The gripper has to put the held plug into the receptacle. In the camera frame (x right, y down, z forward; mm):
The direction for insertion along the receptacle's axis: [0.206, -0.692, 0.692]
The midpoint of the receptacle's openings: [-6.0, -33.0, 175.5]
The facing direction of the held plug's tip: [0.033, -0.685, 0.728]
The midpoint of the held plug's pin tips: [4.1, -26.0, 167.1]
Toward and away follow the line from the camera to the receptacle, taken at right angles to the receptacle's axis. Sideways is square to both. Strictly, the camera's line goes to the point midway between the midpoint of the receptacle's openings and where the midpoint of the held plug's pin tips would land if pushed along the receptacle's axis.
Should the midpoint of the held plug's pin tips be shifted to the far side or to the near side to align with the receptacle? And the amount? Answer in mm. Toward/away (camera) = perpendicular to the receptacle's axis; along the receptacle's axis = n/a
far side, 4.4 mm

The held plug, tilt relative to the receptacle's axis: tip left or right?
left

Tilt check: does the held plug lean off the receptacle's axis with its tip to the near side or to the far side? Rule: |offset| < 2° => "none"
far side

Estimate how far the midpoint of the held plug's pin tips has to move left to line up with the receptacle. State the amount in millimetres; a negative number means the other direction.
11.4
